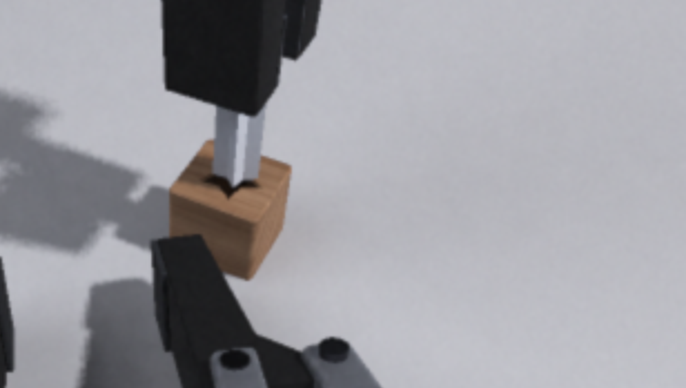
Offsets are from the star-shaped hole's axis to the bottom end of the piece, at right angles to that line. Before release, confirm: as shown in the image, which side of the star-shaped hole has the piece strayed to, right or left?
Right
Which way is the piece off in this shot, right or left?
It's off to the right.
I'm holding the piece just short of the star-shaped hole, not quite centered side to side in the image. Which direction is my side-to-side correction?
Leftward.
